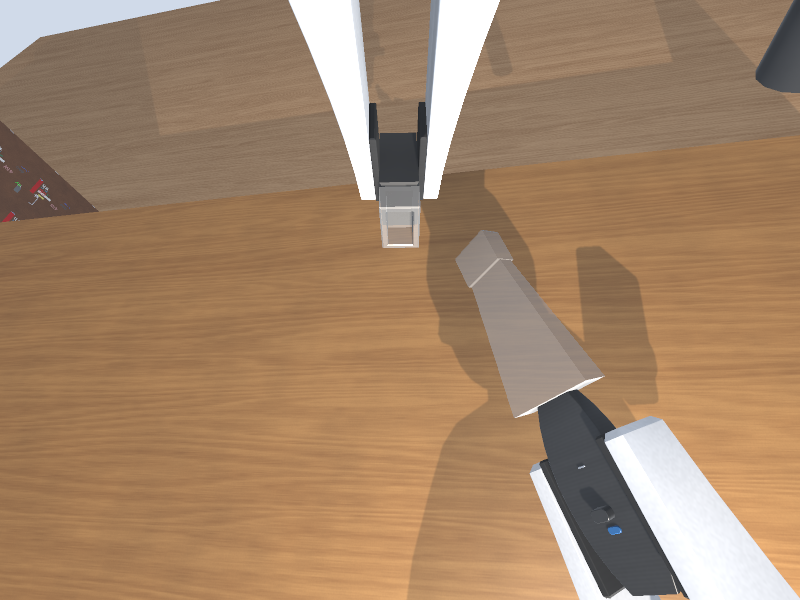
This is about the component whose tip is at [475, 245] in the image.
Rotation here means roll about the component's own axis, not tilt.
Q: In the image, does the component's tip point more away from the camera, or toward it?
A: away
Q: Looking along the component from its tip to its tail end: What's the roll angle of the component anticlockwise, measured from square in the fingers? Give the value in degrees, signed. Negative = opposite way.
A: 9
